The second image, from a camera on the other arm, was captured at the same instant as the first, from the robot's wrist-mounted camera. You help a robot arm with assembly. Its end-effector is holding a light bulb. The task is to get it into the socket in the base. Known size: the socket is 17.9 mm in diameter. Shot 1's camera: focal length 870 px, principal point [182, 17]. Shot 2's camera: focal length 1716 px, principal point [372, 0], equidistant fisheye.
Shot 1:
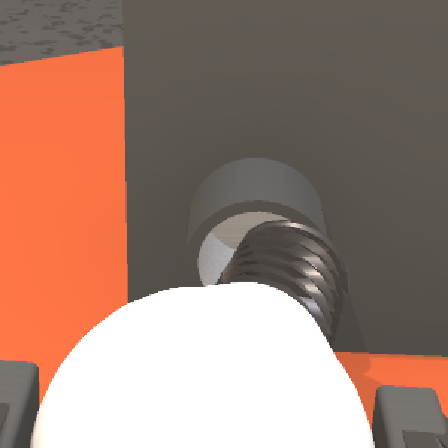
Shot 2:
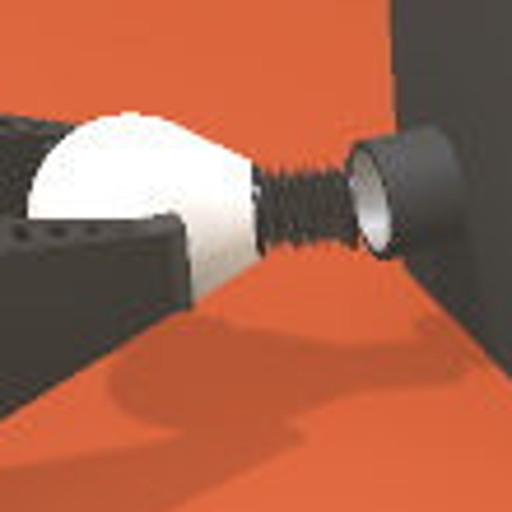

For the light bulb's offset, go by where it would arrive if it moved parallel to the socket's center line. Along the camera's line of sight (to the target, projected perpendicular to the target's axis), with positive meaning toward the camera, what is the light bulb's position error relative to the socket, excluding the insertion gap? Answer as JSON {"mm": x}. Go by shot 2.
{"mm": 5.3}

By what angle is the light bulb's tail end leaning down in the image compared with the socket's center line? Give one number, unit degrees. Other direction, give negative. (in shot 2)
-8

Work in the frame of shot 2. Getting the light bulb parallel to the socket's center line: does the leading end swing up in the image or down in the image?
Up

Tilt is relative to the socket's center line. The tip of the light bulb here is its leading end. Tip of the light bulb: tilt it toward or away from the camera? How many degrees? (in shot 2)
Away, 16°

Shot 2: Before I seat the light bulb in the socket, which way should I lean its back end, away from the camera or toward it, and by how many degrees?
Toward the camera, by 16 degrees.

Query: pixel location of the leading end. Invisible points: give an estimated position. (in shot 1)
[292, 269]

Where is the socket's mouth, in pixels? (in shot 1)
[257, 265]

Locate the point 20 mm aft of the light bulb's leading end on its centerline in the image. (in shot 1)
[252, 357]

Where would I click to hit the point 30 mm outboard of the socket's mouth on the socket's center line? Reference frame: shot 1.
[264, 413]

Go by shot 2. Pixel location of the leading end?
[354, 203]

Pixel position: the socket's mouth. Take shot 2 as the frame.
[369, 201]

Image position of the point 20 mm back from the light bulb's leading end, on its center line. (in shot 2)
[237, 212]

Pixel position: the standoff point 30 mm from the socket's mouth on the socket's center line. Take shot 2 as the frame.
[204, 235]

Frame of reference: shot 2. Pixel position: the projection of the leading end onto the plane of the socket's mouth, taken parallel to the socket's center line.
[379, 198]

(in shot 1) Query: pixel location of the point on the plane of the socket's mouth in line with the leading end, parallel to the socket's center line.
[291, 252]

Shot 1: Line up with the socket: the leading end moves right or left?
Left
